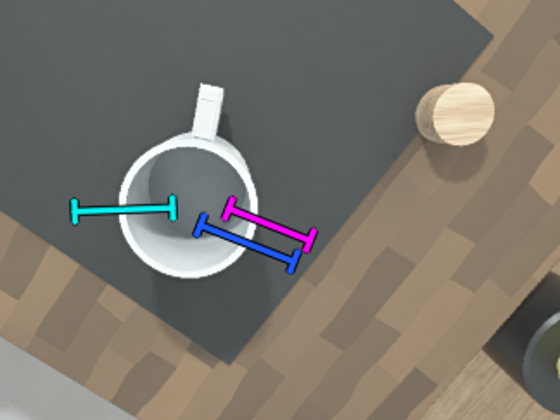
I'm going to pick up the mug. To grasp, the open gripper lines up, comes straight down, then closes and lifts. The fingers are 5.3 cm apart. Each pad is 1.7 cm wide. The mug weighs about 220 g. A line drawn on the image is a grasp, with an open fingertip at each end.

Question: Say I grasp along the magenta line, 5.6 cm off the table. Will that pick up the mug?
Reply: Yes
